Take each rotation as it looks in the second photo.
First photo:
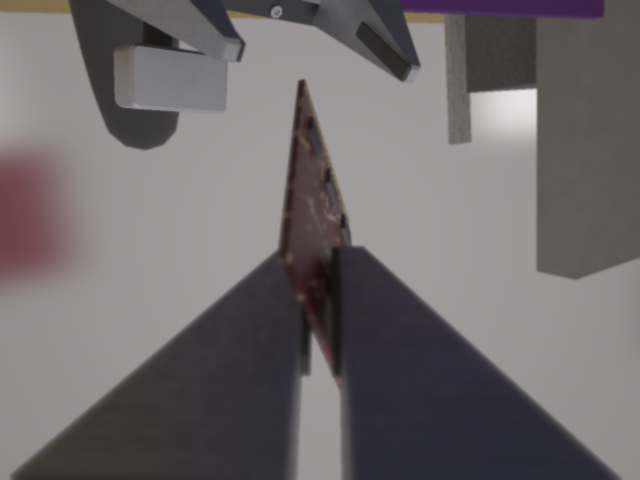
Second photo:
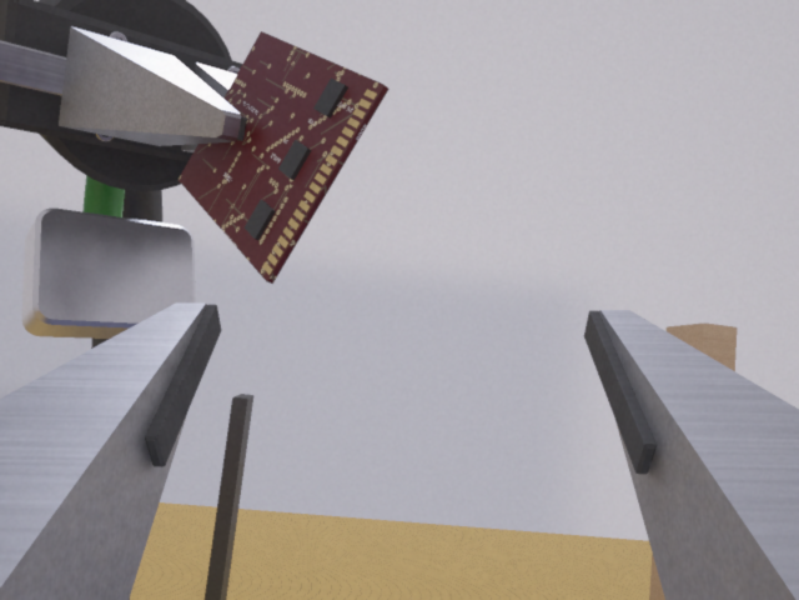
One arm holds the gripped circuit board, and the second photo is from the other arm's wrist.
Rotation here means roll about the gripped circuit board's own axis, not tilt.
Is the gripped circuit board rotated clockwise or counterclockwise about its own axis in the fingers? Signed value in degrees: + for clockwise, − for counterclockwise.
16
